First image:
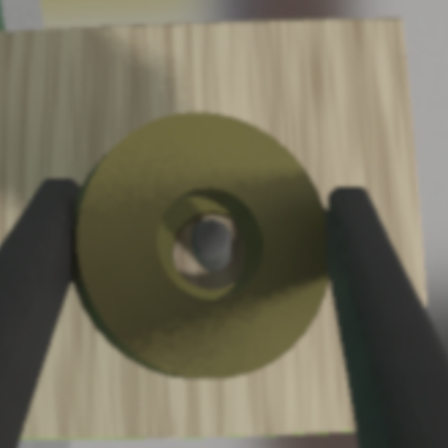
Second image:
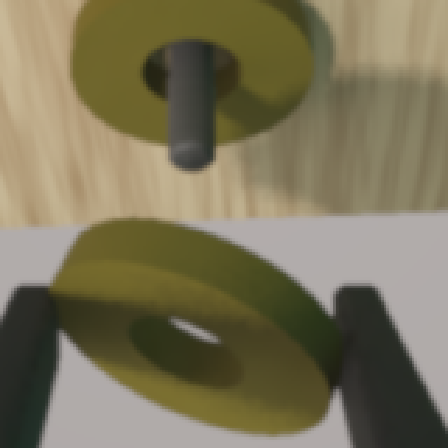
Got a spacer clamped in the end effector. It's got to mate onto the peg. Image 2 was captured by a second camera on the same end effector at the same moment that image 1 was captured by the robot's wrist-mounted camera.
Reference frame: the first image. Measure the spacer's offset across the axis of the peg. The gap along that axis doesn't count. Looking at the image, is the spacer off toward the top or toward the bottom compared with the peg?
It's off toward the bottom of the image.
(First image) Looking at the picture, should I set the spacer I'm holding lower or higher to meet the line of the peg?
higher
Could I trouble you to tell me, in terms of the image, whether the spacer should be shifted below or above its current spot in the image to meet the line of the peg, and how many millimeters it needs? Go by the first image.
Above, 6.3 mm
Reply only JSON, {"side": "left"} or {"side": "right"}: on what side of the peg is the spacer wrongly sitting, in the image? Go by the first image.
{"side": "left"}
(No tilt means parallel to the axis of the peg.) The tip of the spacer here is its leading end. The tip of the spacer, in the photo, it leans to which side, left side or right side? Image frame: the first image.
left
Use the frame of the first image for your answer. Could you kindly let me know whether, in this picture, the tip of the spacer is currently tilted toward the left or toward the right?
The tip is tilted toward the left.
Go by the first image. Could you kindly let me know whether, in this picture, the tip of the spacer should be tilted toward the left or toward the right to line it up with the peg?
The tip should be tilted toward the right.
